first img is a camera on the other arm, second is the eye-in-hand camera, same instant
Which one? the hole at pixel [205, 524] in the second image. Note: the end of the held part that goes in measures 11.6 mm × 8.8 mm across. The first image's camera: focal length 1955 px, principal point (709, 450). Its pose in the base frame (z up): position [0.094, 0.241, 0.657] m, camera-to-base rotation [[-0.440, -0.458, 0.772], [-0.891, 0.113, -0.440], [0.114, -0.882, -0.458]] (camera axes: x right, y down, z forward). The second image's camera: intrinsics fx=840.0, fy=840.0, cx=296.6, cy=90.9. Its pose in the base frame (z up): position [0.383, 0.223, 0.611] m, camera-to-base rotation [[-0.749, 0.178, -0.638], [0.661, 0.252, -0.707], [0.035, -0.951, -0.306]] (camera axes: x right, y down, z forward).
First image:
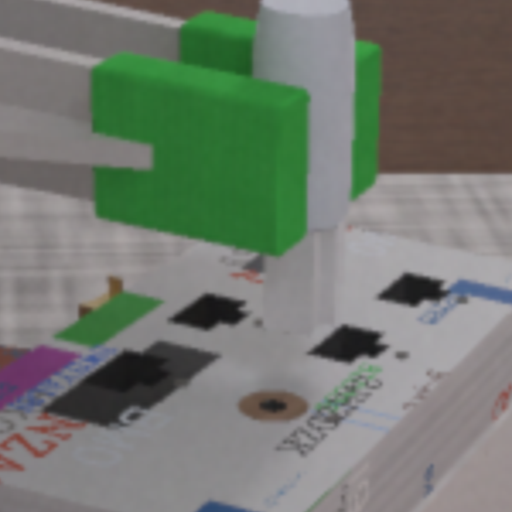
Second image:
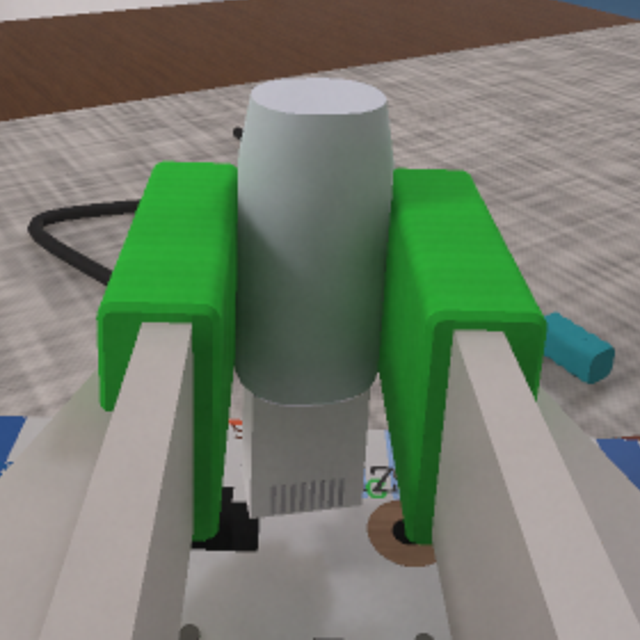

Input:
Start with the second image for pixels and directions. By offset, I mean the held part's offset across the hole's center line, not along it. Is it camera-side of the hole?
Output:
Yes.

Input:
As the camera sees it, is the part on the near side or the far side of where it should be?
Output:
the near side

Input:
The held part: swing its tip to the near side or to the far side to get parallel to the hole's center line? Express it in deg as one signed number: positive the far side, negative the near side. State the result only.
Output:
0

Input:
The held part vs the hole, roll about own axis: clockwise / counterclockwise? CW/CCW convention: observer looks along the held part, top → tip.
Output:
Counterclockwise

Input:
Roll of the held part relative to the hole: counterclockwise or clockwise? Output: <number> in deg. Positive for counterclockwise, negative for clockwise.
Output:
12
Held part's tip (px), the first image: (298, 316)
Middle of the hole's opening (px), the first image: (346, 343)
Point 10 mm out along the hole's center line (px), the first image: (349, 279)
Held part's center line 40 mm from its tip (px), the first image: (305, 30)
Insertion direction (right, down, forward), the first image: [-0.11, 0.88, 0.46]
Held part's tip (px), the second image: (300, 489)
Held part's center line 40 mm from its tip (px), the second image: (316, 133)
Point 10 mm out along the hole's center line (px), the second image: (205, 450)
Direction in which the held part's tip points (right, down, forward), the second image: [-0.04, 0.95, 0.30]
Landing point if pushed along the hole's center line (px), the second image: (297, 547)
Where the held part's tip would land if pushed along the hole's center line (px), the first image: (297, 367)
